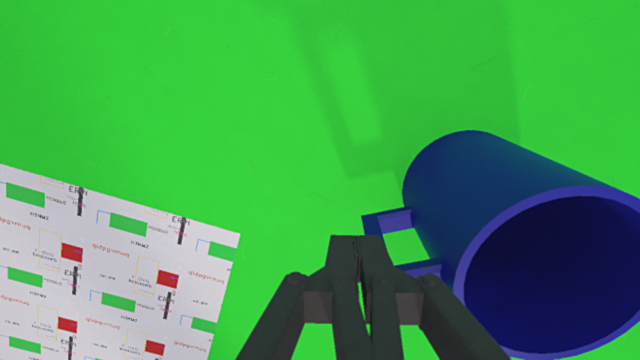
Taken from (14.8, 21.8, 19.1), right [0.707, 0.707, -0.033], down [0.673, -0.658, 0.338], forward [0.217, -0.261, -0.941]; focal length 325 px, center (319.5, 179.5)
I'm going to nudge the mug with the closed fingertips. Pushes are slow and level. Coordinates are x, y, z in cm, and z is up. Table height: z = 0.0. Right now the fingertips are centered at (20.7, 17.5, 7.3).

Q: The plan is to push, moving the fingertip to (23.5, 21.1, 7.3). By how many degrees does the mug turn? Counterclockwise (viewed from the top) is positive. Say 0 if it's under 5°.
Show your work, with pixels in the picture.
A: The push goes from (354, 248) to (468, 236).
In the picture, it goes mostly right.
The center of mass is at (479, 220). Projected to the push's height, it's at (514, 257).
The push's line passes above the center of mass.
Pushing right, above the center of mass, turns it clockwise.
Answer: -10

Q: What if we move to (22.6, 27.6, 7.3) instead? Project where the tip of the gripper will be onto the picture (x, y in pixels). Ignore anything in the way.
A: (610, 105)

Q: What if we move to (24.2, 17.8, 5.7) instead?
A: (407, 270)

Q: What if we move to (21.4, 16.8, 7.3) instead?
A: (355, 267)

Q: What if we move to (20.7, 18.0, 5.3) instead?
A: (361, 217)

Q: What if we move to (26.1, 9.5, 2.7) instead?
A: (316, 336)

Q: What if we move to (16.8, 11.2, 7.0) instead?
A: (192, 273)

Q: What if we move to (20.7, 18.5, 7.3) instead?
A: (374, 231)

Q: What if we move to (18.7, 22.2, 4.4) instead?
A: (399, 120)
